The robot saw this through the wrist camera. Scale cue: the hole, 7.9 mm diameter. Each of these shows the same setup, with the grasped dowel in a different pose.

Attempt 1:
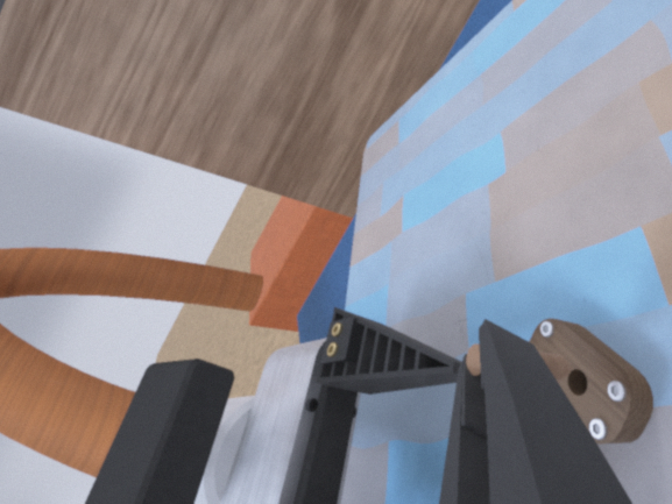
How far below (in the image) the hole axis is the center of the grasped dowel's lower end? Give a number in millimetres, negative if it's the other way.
-3.6

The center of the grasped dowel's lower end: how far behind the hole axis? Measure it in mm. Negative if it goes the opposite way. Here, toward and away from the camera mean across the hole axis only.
-3.7

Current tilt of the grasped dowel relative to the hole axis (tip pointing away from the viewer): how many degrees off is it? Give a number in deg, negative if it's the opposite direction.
-1

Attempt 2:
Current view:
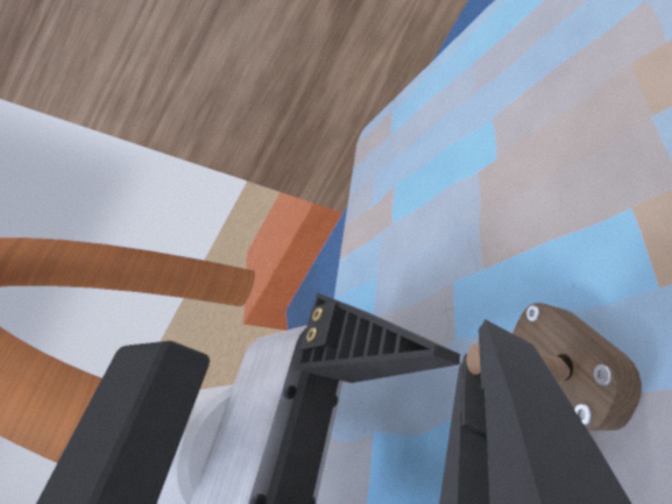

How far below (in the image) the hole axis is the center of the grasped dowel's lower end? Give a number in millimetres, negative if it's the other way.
1.2

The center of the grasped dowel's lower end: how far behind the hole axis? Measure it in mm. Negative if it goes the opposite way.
-0.9

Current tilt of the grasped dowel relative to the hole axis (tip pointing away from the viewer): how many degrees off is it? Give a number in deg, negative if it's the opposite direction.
0

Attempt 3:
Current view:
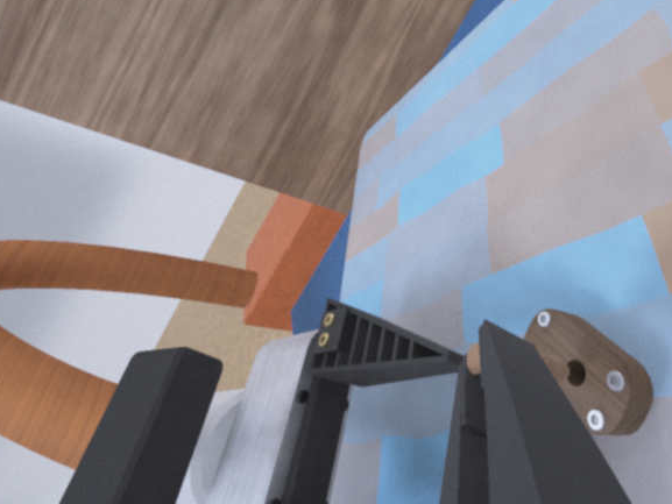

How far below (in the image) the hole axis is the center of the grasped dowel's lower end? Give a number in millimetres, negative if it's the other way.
0.0

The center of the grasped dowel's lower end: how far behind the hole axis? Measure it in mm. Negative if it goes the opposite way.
0.0

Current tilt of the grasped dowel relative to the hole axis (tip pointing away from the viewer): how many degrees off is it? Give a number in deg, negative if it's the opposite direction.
0

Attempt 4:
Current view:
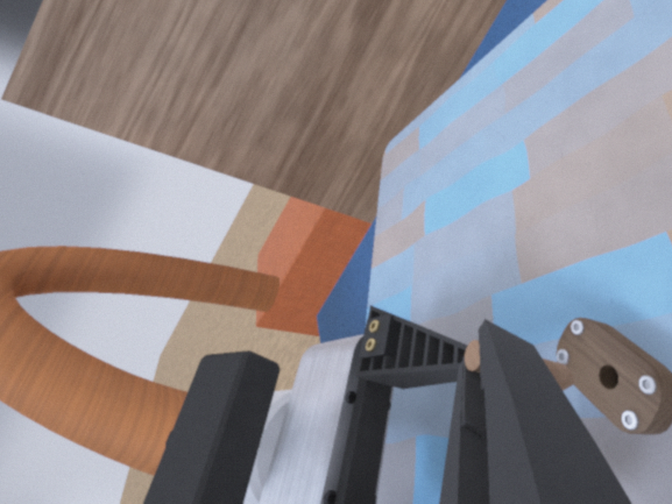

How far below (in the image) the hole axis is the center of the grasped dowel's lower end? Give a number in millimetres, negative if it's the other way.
2.4

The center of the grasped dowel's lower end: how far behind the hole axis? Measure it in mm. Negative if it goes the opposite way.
-4.1

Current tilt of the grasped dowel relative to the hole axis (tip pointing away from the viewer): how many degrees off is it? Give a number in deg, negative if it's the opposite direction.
-4

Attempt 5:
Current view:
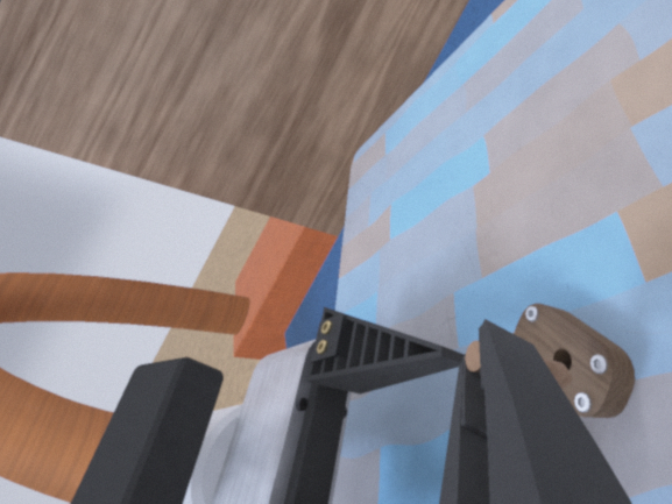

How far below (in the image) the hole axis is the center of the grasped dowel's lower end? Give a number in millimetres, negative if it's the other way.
4.8

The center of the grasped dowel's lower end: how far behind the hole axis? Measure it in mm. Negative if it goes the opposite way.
-8.8

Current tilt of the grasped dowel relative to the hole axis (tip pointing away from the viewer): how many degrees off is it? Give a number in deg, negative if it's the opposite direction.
-3

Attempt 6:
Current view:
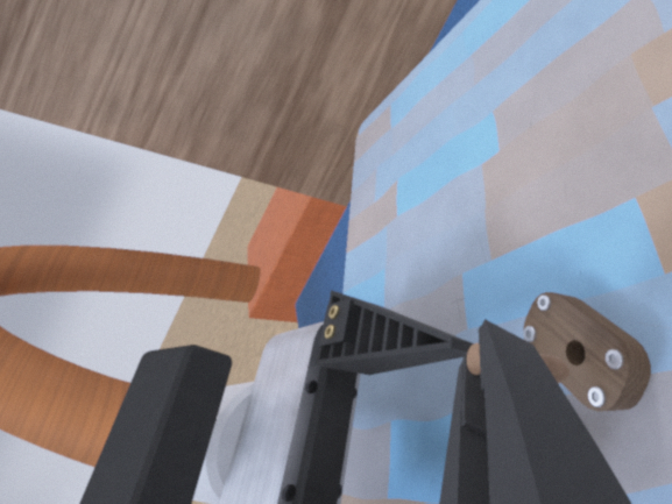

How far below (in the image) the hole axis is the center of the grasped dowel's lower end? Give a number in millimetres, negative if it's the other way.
5.6

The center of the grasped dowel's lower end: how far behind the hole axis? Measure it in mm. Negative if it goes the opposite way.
-0.9

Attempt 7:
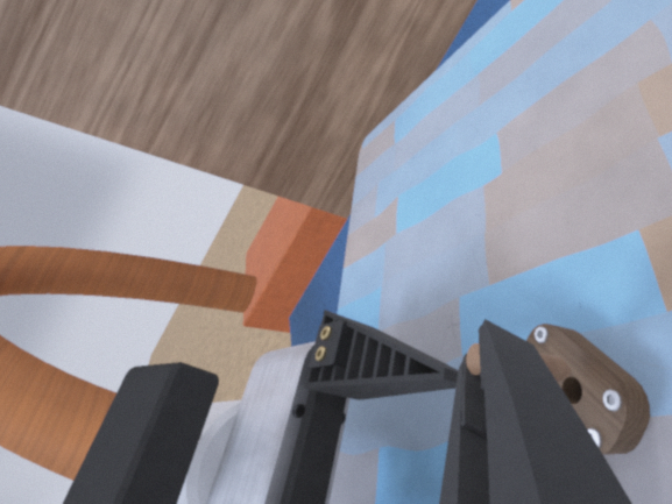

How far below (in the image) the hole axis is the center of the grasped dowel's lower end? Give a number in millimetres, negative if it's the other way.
-5.4

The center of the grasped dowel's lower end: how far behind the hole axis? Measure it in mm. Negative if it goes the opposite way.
-2.4

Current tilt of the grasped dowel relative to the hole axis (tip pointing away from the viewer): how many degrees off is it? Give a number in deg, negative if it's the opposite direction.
-1
